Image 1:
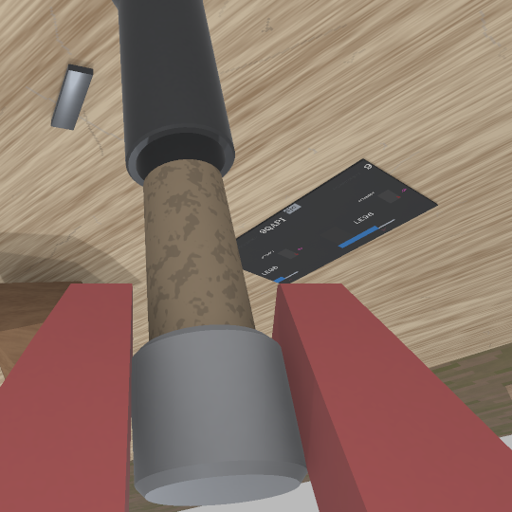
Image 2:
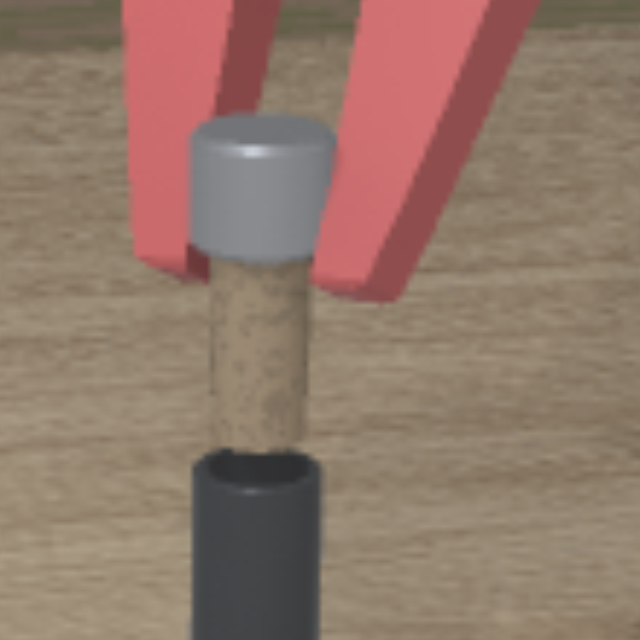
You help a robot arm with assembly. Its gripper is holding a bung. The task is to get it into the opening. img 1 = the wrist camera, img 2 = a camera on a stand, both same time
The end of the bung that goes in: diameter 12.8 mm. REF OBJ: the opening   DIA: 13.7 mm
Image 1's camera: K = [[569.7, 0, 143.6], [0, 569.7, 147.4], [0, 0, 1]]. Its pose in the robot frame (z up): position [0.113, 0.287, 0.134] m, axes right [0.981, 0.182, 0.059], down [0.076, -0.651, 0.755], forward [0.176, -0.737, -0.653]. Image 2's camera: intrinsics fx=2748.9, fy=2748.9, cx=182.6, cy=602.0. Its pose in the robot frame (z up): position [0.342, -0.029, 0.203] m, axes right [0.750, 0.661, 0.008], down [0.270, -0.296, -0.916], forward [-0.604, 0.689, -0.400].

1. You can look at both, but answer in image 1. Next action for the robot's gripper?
It's lined up and straight, so guide it straight in.
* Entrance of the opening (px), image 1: [180, 162]
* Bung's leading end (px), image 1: [182, 184]
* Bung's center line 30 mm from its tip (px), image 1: [209, 395]
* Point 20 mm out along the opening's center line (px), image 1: [196, 282]
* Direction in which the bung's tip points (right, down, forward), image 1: [-0.06, -0.76, 0.65]
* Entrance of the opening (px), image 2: [258, 466]
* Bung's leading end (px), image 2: [258, 436]
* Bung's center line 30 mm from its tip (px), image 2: [261, 205]
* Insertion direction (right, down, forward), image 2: [-0.01, 0.92, 0.40]
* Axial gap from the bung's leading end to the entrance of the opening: 4 mm
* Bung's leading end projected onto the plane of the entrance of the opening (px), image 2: [257, 466]
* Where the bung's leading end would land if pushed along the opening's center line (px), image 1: [180, 163]
